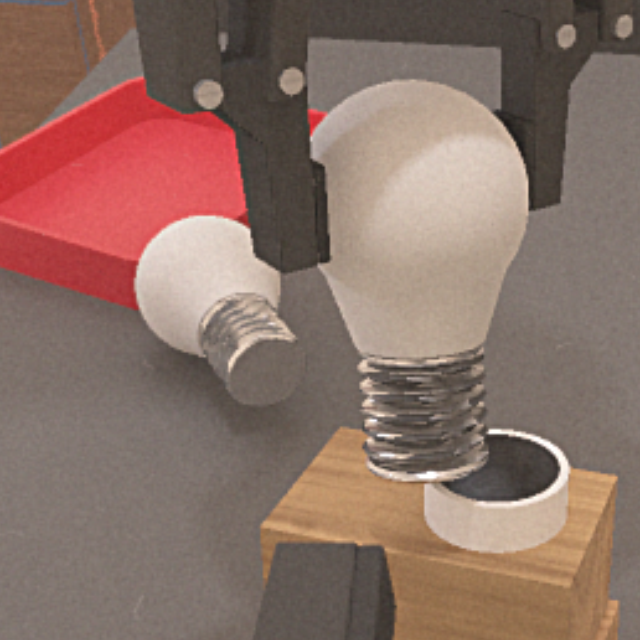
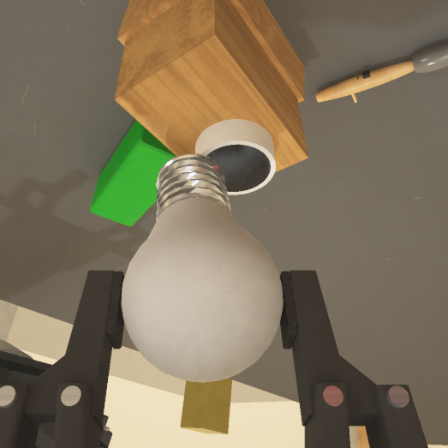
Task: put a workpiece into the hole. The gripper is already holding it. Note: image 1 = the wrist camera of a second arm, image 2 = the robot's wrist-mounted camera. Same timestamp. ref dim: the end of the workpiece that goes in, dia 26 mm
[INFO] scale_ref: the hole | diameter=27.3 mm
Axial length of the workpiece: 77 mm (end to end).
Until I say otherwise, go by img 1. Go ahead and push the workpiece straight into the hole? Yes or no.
No. Swing the workpiece's back end 3 deg right and 13 deg towards the camera, pivoting on its leading end. Shift the workpiece 15 mm right and 9 mm away from the camera. Then push it straight in.
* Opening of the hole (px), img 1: [496, 466]
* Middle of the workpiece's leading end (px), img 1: [426, 463]
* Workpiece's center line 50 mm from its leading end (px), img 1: [414, 222]
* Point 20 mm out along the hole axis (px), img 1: [498, 385]
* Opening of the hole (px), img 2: [235, 169]
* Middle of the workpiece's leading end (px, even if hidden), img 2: [190, 180]
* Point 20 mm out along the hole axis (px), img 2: [237, 211]
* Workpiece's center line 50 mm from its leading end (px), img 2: [200, 284]
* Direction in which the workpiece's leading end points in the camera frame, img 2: [-0.08, -0.67, 0.74]
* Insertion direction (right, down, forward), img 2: [0.01, -0.81, 0.58]
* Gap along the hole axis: 7 mm
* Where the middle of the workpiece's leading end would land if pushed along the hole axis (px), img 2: [190, 167]
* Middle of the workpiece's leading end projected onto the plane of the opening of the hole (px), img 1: [426, 489]
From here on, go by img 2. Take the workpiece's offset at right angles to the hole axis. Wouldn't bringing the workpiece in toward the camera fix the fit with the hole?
No
